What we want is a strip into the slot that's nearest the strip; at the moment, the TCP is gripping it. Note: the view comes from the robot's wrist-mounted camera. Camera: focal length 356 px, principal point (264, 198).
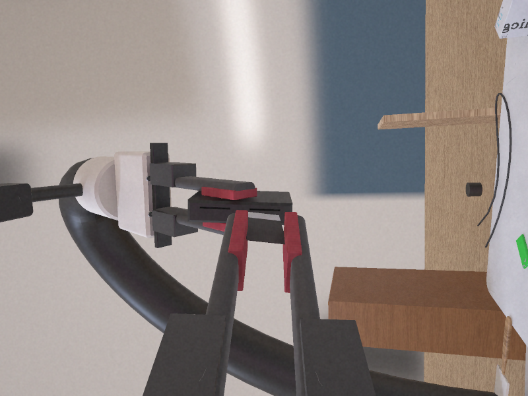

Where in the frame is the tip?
(262, 213)

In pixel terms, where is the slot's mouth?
(264, 209)

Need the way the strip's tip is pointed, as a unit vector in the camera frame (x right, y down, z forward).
[-0.06, -0.28, 0.96]

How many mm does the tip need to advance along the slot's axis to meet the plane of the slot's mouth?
Can't tell exactly when looking along the axis: about 28 to 55 mm. A look from the side would settle it.

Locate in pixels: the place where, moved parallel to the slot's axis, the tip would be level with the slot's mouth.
(263, 203)

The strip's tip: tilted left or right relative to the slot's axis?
Left

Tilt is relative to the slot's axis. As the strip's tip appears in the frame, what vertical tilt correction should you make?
Tip tilted down

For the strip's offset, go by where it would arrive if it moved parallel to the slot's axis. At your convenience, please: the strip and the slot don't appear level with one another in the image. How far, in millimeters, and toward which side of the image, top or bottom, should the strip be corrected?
Toward the bottom, 4.6 mm

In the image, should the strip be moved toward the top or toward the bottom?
Bottom

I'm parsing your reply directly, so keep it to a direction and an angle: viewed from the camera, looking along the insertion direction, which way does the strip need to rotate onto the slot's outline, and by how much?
counterclockwise 6°

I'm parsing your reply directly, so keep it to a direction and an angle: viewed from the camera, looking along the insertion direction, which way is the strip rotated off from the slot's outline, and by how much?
clockwise 6°

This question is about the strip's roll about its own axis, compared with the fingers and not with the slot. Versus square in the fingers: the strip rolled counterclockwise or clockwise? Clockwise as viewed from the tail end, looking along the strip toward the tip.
Clockwise
